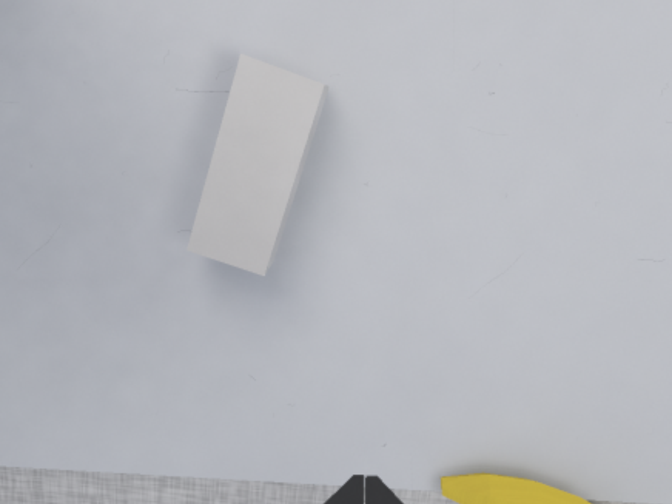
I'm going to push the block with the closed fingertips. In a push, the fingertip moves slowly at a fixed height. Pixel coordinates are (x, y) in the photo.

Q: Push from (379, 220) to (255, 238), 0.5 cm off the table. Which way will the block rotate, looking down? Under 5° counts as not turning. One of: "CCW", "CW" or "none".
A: CW
